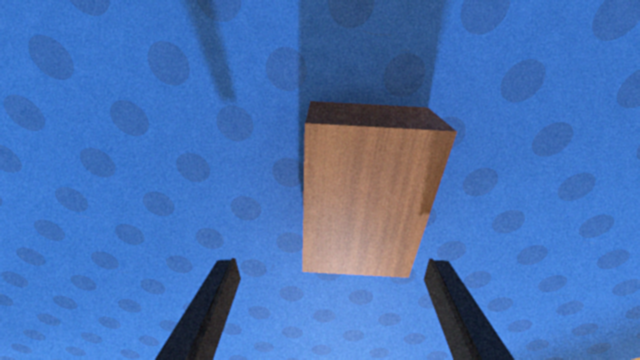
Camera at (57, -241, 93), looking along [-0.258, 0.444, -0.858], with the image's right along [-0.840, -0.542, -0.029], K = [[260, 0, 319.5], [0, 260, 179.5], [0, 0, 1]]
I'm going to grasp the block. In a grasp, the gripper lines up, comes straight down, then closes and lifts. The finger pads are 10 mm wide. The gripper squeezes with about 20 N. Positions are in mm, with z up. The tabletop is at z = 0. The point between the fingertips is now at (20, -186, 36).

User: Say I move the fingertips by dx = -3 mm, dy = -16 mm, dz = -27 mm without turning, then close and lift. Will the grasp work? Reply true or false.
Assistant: true

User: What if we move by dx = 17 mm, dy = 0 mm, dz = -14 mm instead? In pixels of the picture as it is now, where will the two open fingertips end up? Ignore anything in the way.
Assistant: (206, 216) and (376, 215)

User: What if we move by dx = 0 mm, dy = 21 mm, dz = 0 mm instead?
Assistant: (215, 300) and (382, 302)
